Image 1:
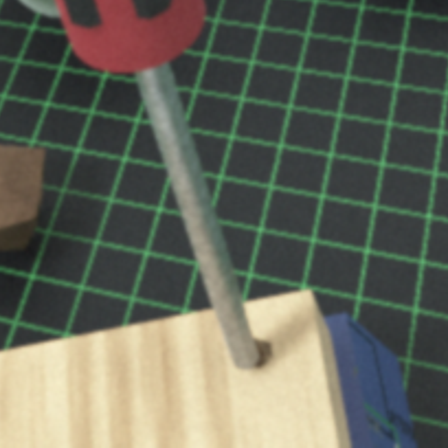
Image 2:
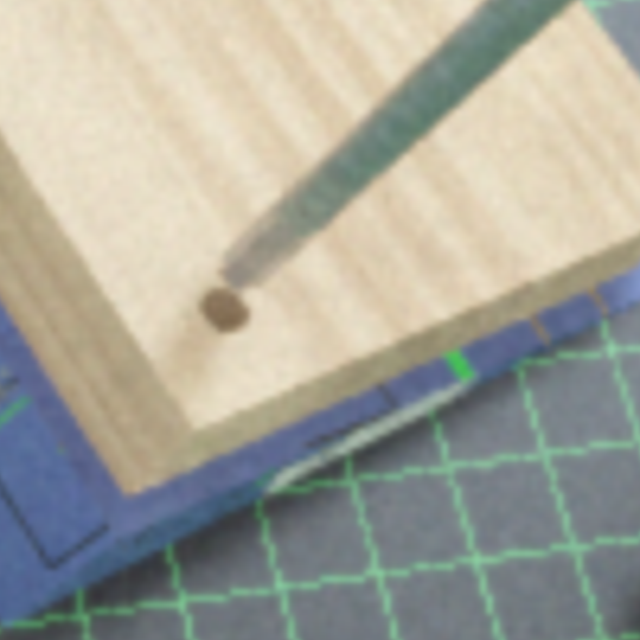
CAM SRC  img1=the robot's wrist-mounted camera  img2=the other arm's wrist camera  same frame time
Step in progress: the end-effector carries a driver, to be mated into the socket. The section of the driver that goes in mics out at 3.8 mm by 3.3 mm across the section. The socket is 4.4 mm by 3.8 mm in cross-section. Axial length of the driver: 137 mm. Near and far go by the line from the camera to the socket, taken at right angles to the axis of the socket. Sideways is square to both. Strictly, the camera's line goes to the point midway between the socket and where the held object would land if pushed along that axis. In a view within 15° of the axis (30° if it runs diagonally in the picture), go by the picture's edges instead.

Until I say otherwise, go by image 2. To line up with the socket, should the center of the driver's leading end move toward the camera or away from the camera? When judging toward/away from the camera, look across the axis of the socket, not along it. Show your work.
Image 2: tip at (239, 271), socket at (225, 310)
Image 1: tip at (245, 358), socket at (257, 352)
Let g be the gap along the axis, d the offset away from image 2's camera, and s the offset to the right in image 2
s ≈ -1.2 mm
In image 2 it looks 2.8 mm out along the axis: 0.65 g + 0.76 d = 2.8
In image 1 it looks -1.7 mm across the axis (right is positive): -1.0 d - 0.02 s = -1.7
Solving: g = 2.3 mm, d = 1.7 mm
=> Toward
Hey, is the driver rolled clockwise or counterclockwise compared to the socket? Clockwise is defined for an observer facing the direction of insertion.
Counterclockwise
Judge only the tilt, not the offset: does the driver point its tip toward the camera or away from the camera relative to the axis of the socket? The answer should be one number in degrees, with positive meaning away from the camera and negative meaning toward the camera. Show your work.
Tip at (239, 271)
30 mm back along its center line: (452, 71)
If it were straight, that would be at (464, 28)
The difference has a component of 38.2 px toward the camera
At about 11.65 px/mm, that's 38.2 / 11.65 = 3.3 mm
Its rear end leans asin(3.3 / 30) = 6° that way, so its tip points away from the camera
=> +6
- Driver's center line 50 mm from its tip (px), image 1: (160, 96)
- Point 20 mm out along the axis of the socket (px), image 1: (215, 272)
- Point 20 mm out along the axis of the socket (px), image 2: (364, 164)
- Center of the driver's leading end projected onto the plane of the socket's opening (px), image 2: (225, 286)
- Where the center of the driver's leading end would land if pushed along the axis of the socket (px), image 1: (249, 367)
